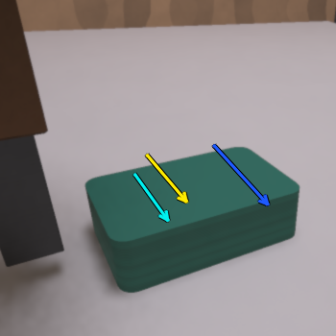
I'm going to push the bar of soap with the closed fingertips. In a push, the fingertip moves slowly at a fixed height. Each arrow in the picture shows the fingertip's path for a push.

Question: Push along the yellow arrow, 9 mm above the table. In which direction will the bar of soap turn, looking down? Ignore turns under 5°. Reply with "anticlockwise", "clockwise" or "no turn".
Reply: no turn
